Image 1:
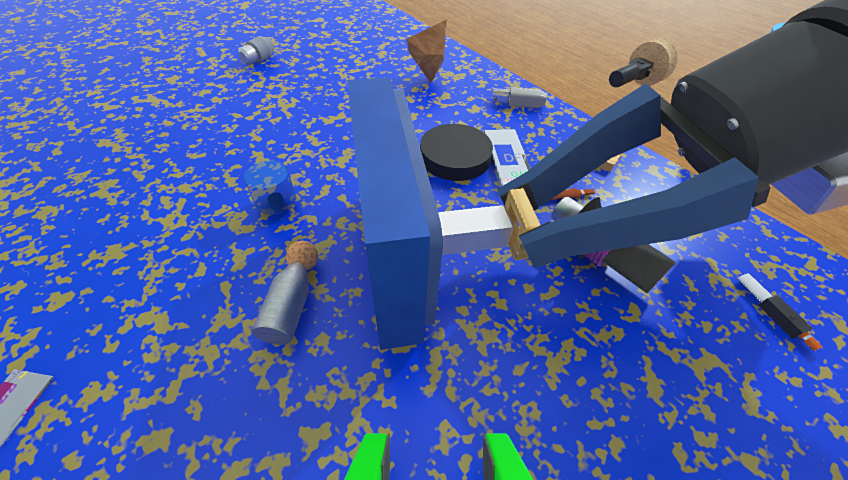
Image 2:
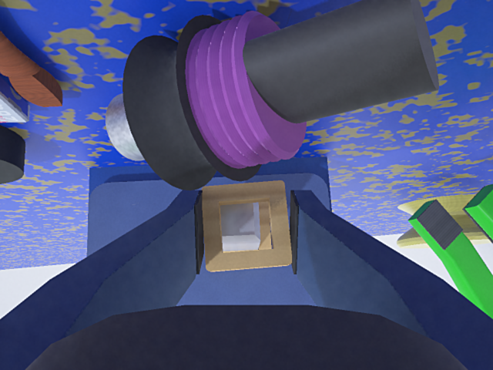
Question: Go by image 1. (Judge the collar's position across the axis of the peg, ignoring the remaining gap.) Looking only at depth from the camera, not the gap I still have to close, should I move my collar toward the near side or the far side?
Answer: Toward the far side.
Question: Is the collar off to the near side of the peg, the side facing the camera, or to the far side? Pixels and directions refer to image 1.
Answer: near
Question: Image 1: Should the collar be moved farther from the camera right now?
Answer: Yes
